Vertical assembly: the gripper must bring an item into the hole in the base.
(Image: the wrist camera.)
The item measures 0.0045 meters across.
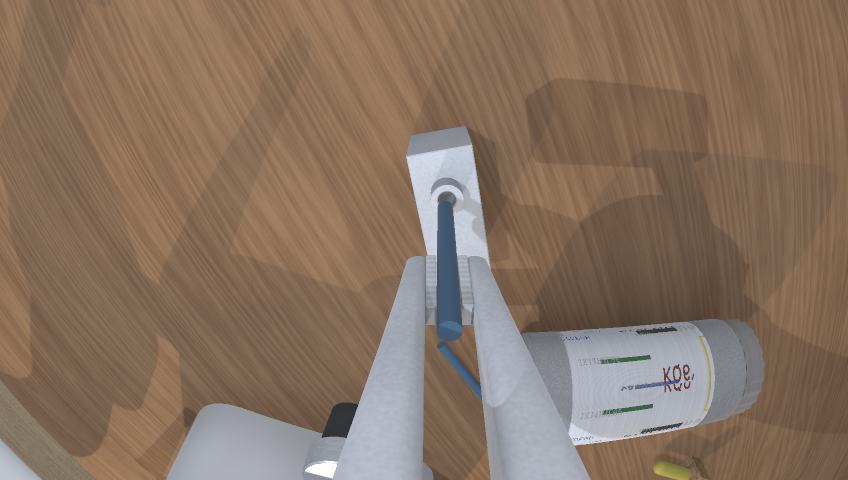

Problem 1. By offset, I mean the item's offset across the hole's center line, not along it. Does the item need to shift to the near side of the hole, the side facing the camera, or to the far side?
far
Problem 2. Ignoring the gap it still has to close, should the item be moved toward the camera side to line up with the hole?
No
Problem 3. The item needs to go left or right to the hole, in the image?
Right
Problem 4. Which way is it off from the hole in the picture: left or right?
Left
